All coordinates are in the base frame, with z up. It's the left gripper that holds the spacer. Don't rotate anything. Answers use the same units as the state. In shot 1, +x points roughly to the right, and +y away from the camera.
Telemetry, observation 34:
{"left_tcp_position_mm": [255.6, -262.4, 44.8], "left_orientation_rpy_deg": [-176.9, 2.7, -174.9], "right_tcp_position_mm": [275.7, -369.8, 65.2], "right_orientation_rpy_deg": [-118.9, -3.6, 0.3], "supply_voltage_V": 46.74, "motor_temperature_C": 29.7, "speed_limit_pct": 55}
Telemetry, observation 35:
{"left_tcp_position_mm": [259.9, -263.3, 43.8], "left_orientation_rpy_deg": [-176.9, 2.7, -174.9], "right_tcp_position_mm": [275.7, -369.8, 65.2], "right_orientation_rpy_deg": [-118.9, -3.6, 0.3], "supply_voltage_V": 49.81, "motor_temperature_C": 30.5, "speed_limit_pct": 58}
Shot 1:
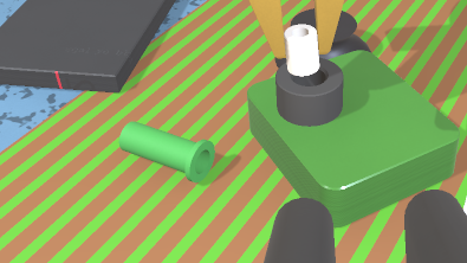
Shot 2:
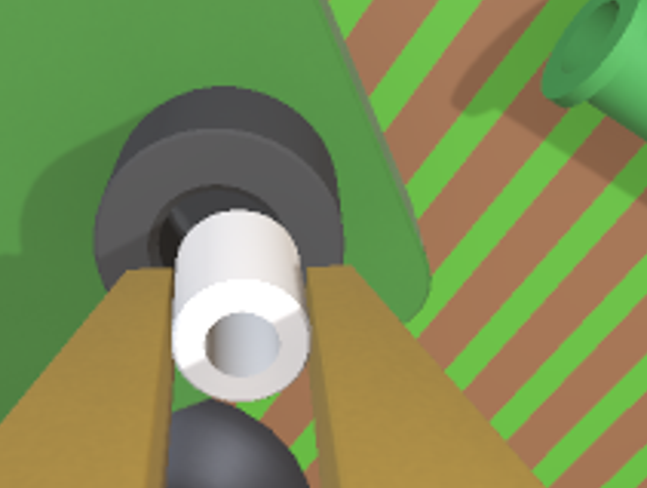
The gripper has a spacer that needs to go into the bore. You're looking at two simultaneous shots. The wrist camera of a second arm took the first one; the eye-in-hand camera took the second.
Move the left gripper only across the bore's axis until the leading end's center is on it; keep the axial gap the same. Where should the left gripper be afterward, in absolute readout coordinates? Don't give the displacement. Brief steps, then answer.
Now at [259.9, -263.3, 43.8]
Move by [2.1, 0.4, 0.0]
x: 259.9 + 2.1 = 262.0
y: -263.3 + 0.4 = -262.9
z: 43.8 + 0.0 = 43.8
Answer: [262.0, -262.9, 43.8]
